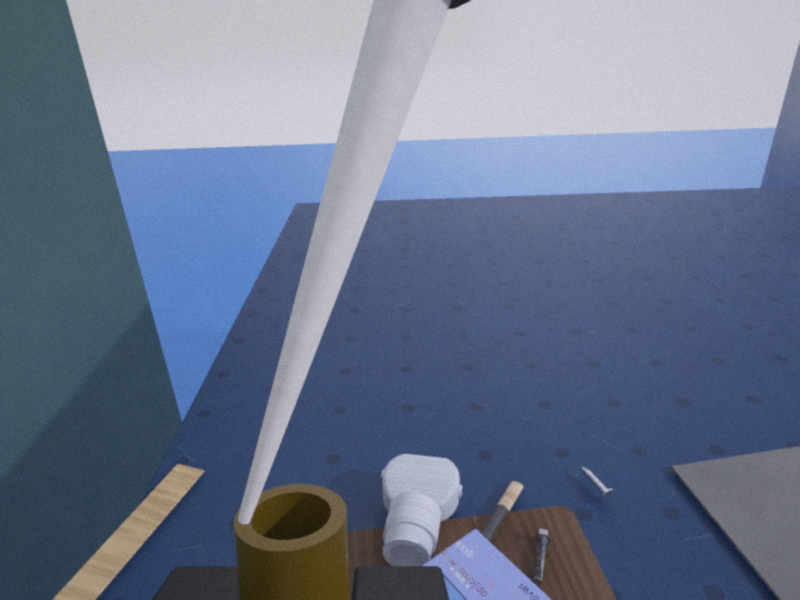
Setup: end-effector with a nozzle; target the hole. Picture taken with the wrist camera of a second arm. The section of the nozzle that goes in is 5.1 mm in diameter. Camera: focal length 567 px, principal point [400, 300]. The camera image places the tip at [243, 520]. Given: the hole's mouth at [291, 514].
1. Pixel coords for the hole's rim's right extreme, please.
[330, 508]

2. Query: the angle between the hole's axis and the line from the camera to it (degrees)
56

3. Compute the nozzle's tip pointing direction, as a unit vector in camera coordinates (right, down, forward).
[-0.33, 0.92, 0.20]

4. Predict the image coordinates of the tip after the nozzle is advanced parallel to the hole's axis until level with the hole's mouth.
[245, 538]

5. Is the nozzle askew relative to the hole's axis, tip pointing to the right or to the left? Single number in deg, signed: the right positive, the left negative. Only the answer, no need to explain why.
-19

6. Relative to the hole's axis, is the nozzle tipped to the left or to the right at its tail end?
Right

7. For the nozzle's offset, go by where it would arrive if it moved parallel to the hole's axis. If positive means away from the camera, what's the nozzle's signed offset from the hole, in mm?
-2.5 mm

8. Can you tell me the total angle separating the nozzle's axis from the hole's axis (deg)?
19
